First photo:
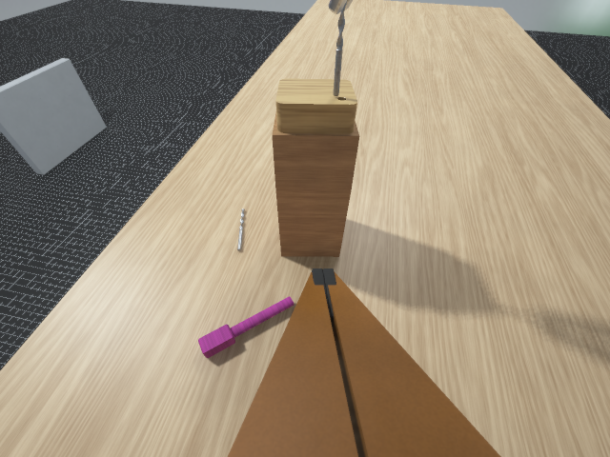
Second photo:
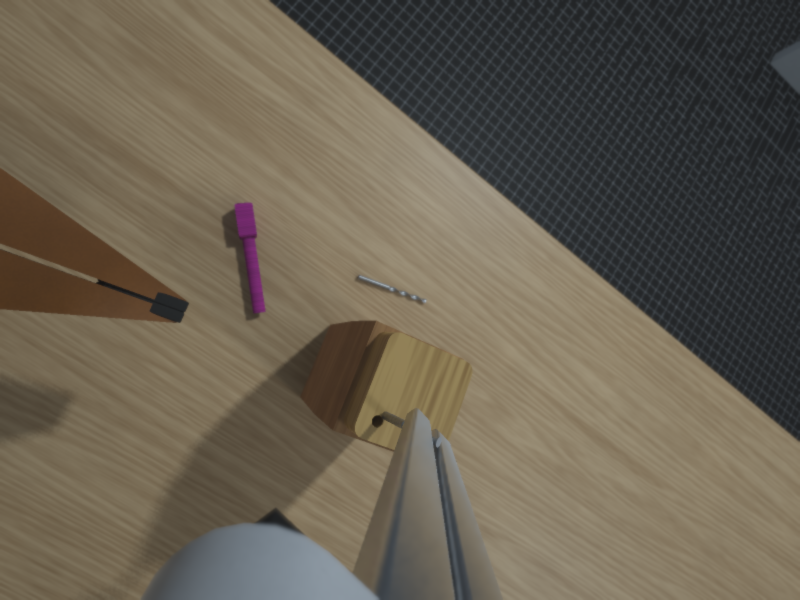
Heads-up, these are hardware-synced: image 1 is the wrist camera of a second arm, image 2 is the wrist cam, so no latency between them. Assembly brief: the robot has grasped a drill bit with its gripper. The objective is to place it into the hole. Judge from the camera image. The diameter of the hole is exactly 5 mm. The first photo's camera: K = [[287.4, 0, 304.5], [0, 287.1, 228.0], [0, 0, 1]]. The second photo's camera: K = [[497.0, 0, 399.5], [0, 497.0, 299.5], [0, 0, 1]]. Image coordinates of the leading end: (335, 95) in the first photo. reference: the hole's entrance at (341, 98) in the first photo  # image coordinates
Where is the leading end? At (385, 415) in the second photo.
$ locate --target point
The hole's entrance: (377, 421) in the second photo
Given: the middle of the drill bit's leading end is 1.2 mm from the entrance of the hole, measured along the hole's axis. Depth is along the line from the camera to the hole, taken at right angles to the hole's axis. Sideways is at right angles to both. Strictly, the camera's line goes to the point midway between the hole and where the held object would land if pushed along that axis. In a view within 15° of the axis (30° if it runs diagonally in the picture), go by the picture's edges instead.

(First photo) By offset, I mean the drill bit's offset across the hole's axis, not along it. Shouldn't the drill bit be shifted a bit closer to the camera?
Yes

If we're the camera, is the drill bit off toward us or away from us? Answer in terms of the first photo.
away from us

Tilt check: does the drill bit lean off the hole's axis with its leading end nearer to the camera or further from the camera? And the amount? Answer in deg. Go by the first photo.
Further, 1 degree
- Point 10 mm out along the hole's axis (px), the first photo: (343, 80)
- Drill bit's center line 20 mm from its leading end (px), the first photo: (338, 57)
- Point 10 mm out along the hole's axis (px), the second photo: (385, 425)
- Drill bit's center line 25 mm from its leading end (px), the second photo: (406, 426)
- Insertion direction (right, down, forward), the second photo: [-0.36, 0.04, 0.93]
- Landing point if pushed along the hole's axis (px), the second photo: (384, 414)
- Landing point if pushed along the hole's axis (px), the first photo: (335, 97)
